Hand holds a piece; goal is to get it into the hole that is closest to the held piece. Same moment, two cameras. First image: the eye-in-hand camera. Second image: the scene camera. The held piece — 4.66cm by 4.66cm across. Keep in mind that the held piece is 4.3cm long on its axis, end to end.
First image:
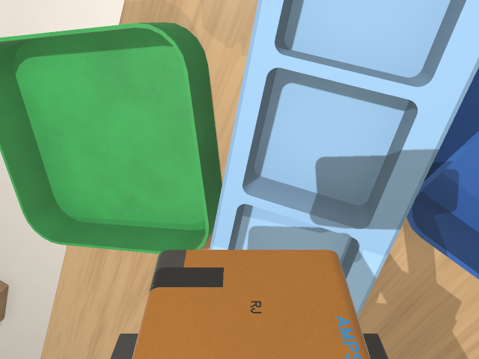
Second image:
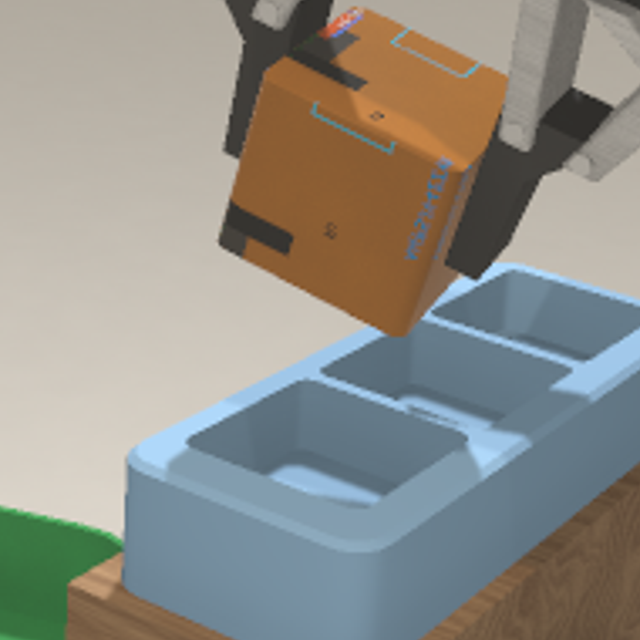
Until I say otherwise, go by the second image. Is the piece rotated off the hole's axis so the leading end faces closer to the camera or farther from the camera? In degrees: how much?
14.7° farther

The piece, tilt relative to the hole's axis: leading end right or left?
left

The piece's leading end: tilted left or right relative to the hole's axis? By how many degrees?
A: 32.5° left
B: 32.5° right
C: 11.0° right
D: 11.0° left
D

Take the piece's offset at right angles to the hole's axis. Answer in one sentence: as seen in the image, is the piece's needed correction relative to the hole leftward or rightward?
Its needed correction is leftward.

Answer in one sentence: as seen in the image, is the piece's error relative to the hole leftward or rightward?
Its error is rightward.

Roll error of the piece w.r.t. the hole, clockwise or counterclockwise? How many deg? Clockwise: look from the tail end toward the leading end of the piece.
10.1° counterclockwise

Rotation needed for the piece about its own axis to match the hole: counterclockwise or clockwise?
clockwise

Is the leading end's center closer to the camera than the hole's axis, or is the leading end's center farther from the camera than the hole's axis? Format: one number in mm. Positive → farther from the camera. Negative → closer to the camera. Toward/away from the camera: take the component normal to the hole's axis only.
16

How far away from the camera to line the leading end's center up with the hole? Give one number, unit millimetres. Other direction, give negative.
-16
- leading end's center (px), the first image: (247,307)
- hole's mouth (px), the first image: (283,269)
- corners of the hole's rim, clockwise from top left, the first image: (238,201), (362,240), (323,330), (218,292)
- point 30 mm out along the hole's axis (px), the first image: (268,325)
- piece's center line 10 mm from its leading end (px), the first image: (248,339)
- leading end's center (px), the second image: (352,245)
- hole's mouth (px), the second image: (329,439)
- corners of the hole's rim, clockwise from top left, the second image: (178,442), (304,376), (475,436), (359,512)
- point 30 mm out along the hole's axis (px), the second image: (340,314)
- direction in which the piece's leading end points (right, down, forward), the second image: [-0.29, 0.80, 0.53]
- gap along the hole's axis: 40 mm
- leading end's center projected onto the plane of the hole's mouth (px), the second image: (338,409)
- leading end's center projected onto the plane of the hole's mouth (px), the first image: (273,234)
